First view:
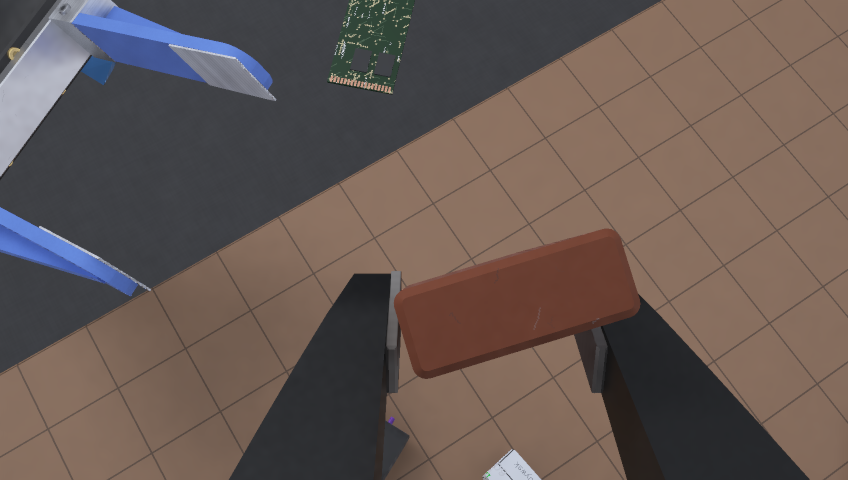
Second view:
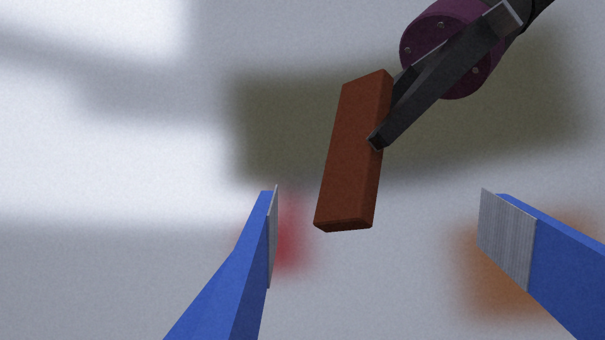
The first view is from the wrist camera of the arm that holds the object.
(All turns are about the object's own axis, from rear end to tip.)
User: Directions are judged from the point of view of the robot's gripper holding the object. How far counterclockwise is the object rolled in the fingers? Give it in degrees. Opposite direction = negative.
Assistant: 16.9

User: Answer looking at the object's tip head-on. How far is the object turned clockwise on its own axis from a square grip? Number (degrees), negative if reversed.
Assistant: 16.9

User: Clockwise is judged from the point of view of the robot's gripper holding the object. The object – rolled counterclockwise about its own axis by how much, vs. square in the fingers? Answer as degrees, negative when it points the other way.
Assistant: 16.9

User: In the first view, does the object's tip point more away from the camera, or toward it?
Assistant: away
